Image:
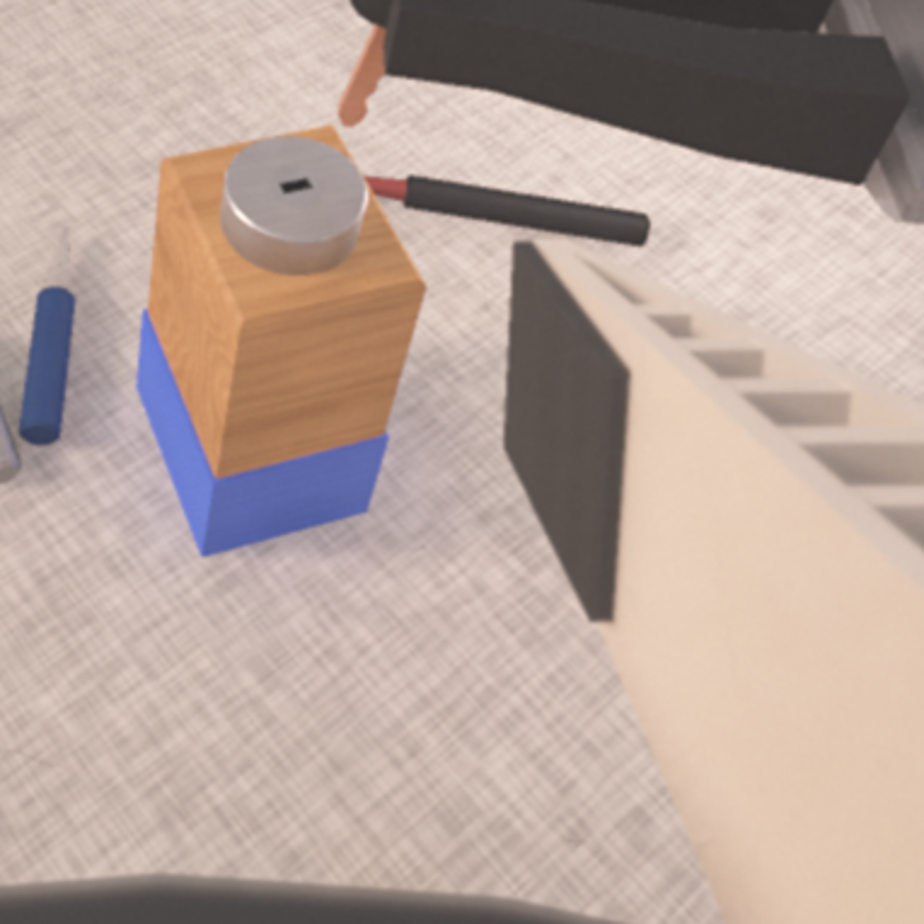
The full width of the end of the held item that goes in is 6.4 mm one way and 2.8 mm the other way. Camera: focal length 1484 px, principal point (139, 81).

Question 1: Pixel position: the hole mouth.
(296, 185)
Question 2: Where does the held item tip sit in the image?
(347, 122)
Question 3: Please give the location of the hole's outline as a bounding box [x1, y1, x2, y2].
[278, 177, 313, 194]
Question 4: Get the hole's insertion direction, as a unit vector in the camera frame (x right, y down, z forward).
[-0.05, 0.73, 0.68]
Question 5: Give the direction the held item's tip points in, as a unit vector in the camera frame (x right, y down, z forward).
[-0.20, 0.66, 0.72]
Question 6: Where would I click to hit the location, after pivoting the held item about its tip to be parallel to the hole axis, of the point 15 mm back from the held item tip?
(357, 71)
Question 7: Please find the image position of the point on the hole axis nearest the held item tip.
(304, 138)
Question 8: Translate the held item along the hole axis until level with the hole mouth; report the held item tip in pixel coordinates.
(337, 169)
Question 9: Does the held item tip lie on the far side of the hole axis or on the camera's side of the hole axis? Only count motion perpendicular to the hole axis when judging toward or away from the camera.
Far side
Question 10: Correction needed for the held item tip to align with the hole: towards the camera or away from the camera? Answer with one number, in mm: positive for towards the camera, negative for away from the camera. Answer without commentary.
7
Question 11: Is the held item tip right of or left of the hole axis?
Right
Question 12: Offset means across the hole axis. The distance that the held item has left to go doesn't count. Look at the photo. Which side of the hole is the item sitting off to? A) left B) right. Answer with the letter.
B
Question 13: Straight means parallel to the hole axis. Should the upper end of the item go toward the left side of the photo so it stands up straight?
Yes
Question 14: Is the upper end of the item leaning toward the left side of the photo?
No
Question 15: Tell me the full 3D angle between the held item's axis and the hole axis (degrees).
9.5
